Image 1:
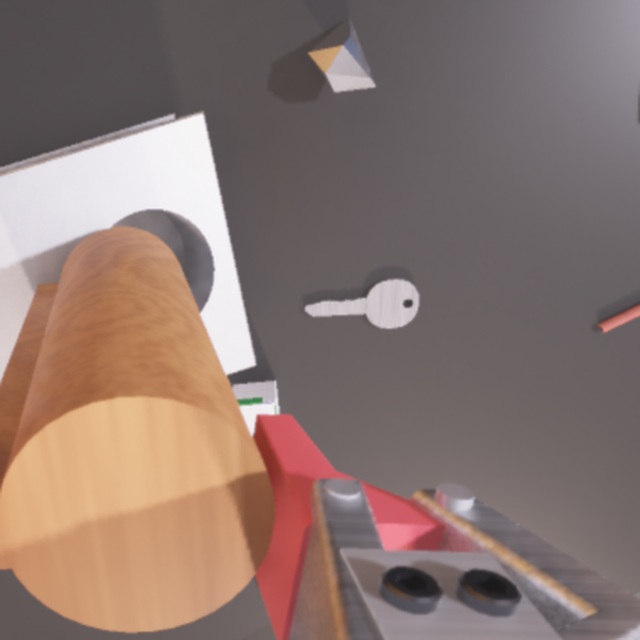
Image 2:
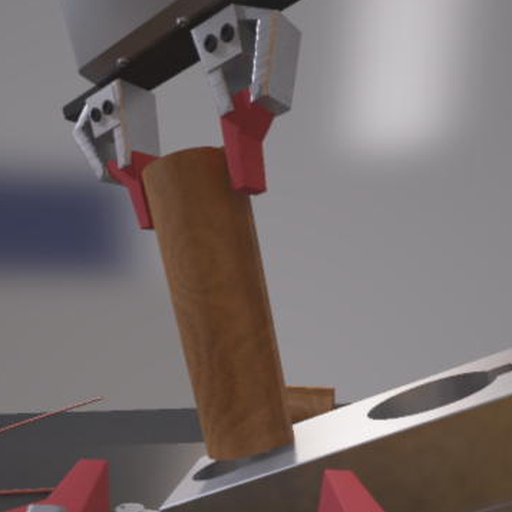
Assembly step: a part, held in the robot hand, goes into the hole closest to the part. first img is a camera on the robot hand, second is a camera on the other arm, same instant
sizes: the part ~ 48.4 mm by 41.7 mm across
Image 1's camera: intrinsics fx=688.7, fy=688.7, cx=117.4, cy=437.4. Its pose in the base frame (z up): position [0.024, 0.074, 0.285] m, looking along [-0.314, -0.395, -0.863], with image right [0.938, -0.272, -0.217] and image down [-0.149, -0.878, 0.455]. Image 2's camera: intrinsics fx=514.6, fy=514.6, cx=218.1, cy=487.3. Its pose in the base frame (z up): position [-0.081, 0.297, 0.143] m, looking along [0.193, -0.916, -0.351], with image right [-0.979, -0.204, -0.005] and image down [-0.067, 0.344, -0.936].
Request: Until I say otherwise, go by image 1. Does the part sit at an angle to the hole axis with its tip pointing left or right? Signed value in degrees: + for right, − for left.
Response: 8
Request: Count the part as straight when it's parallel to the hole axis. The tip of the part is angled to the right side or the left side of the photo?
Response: It is angled to the right side.
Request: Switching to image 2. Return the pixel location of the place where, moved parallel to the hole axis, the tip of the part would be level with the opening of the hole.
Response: (248, 456)
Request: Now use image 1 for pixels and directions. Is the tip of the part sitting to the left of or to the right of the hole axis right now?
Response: Left
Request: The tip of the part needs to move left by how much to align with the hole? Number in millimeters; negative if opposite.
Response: -11.5
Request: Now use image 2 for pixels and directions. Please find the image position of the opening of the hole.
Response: (228, 463)
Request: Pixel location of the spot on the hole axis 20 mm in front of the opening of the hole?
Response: (214, 430)
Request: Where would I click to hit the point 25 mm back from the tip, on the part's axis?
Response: (235, 404)
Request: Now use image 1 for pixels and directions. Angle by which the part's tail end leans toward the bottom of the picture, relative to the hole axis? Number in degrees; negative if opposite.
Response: 4
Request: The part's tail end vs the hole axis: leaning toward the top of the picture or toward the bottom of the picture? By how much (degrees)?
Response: 4° down
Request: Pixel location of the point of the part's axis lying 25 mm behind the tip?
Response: (123, 311)
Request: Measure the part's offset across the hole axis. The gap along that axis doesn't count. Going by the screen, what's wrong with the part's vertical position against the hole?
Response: It's low
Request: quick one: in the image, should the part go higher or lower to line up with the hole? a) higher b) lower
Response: a
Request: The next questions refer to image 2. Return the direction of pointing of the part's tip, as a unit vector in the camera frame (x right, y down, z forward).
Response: [0.22, 0.94, 0.27]
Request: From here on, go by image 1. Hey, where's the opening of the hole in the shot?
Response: (152, 276)
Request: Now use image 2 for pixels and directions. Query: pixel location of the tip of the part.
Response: (244, 448)
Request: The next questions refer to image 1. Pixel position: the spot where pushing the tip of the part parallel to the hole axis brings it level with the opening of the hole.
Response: (119, 288)
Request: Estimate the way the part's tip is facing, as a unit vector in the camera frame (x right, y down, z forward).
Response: [-0.01, -0.44, 0.90]
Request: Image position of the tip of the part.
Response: (121, 290)
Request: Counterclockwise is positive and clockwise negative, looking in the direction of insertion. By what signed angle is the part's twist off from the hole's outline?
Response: -9°
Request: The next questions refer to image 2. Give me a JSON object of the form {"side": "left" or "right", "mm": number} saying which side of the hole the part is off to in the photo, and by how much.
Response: {"side": "right", "mm": 11.8}
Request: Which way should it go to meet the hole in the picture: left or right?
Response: Left
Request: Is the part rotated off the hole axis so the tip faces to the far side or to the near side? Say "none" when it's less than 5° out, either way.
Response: none
